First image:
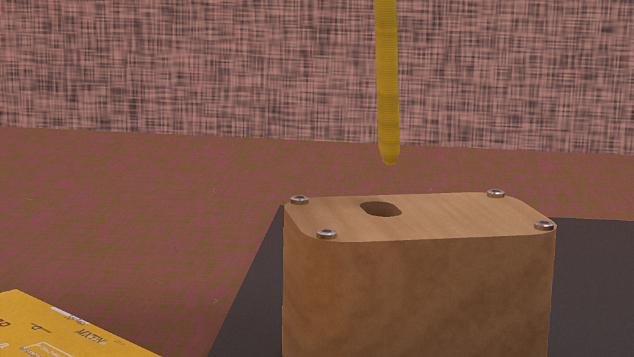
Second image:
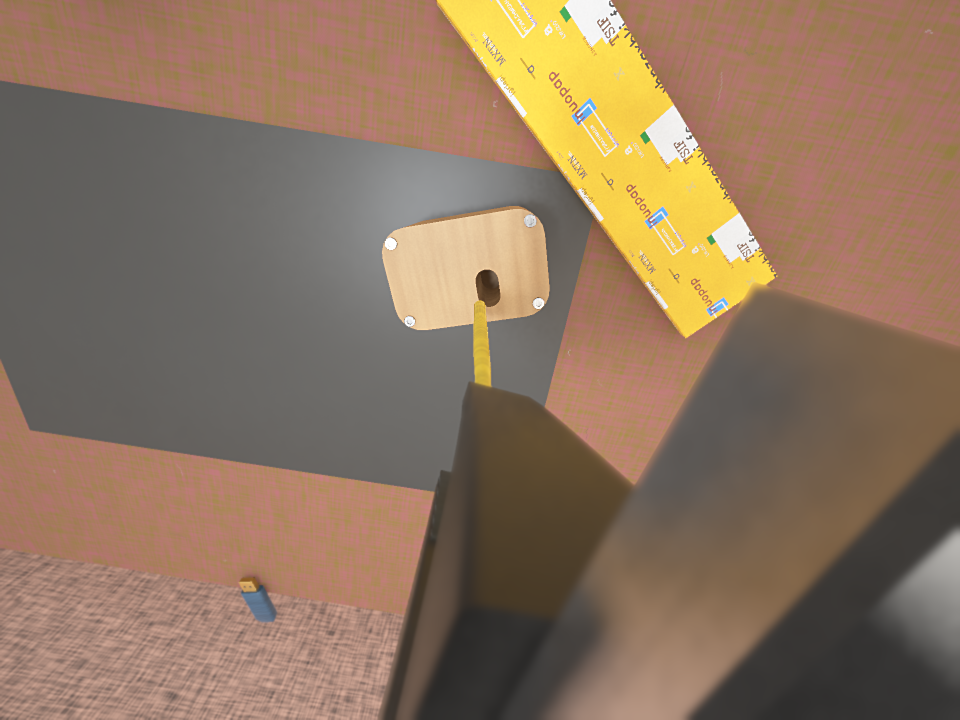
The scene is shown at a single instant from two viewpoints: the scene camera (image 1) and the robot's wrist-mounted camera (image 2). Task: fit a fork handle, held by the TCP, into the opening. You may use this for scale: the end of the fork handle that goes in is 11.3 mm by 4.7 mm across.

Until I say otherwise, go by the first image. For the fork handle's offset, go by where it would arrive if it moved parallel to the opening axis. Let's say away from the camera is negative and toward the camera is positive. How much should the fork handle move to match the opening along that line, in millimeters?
+7.1 mm

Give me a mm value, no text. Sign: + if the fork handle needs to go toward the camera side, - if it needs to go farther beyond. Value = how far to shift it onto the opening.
7.1

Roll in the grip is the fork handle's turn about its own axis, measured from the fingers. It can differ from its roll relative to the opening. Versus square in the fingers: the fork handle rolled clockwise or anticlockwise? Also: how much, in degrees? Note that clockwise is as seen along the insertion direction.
22 degrees anticlockwise

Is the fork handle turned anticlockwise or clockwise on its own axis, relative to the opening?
Clockwise

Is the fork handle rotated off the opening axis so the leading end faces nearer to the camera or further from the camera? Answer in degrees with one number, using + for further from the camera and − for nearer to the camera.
0

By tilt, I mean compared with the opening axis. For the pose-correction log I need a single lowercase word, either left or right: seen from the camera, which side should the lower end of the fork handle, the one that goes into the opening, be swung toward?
left

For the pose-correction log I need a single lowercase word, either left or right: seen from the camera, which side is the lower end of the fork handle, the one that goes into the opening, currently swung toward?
right

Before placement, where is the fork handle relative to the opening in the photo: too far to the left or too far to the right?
It's too far to the right.

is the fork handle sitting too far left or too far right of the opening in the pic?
too far right

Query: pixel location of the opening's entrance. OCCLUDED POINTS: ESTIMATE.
(380, 208)

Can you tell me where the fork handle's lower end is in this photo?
(389, 162)

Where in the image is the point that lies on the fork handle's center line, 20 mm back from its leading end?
(387, 92)

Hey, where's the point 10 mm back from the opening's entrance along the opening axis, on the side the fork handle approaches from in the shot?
(381, 174)

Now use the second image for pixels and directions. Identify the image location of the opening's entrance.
(488, 288)

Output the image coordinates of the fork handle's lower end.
(480, 310)

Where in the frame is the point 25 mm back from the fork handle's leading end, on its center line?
(481, 331)

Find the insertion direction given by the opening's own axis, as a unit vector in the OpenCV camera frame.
[0.05, -0.41, 0.91]

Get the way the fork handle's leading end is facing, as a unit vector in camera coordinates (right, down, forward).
[-0.01, -0.41, 0.91]

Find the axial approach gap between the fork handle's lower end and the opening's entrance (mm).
11.8

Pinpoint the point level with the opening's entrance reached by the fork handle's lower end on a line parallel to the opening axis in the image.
(481, 303)

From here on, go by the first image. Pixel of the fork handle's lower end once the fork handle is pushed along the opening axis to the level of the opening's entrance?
(387, 202)
